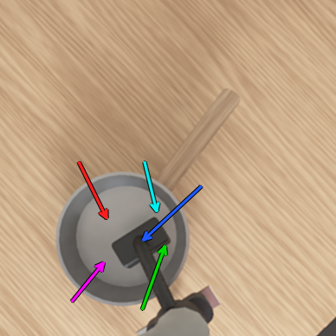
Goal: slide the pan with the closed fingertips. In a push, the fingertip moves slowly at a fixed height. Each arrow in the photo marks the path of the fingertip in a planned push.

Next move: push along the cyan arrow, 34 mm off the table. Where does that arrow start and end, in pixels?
From (144, 162) to (156, 210)

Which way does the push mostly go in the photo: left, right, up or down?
down

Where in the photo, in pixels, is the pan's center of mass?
(129, 231)

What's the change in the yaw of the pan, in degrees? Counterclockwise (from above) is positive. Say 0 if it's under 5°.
-20
